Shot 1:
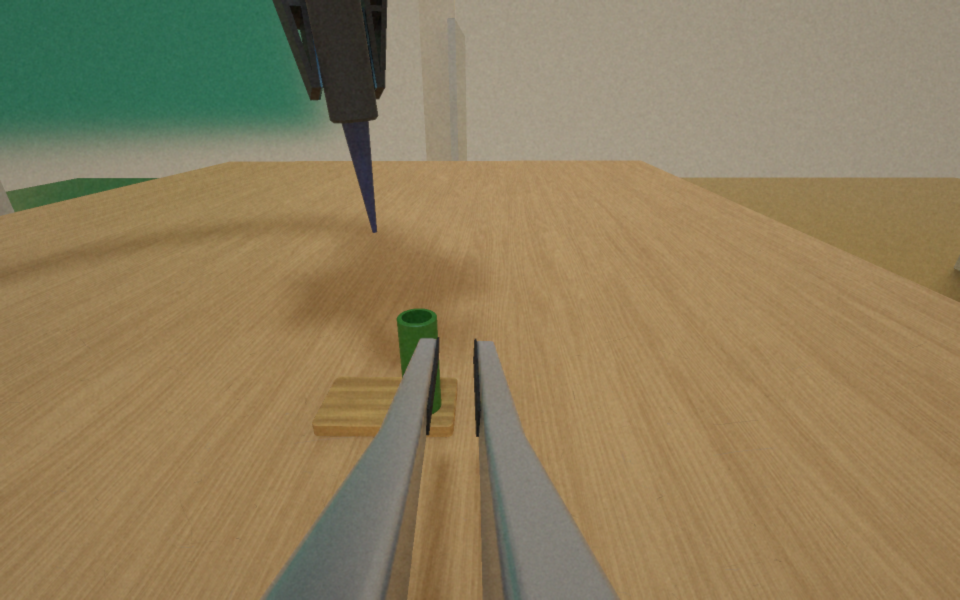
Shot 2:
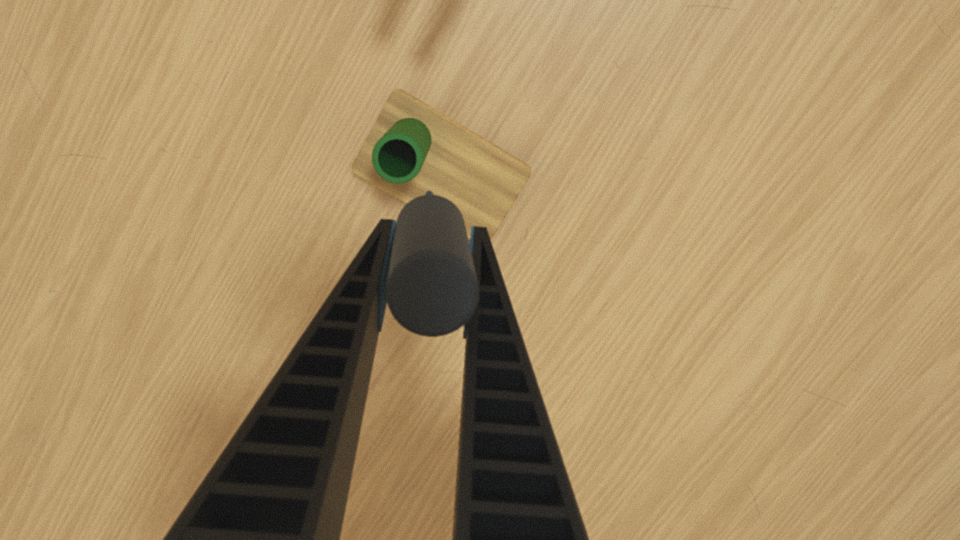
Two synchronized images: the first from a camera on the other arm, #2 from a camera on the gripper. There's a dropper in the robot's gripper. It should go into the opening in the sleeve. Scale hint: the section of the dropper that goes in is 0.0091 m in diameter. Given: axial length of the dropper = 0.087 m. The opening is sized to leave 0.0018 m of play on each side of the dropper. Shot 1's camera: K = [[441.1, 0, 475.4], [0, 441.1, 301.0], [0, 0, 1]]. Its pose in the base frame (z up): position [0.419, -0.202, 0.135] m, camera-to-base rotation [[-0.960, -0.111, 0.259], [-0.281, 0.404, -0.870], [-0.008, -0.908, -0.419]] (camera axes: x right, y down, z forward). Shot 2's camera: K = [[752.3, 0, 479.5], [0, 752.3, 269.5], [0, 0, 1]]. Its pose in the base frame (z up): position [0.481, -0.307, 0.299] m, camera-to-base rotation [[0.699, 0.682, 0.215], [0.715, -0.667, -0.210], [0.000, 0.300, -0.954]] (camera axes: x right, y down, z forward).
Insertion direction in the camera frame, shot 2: [0.00, -0.30, 0.95]
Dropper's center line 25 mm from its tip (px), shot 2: (430, 213)
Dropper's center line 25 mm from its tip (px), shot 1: (362, 163)
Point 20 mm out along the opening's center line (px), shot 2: (390, 169)

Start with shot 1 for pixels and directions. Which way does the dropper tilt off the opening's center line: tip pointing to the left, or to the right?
Right
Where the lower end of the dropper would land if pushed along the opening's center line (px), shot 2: (436, 170)
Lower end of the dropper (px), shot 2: (429, 193)
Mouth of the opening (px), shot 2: (397, 158)
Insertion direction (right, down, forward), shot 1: [0.01, 0.91, 0.42]
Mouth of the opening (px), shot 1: (416, 316)
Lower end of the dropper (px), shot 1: (374, 232)
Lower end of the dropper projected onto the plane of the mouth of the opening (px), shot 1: (384, 319)
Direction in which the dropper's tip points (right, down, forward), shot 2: [-0.07, -0.30, 0.95]
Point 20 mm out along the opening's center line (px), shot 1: (413, 271)

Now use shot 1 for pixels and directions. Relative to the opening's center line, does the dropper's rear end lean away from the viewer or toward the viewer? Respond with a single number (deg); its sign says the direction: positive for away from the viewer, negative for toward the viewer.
-1
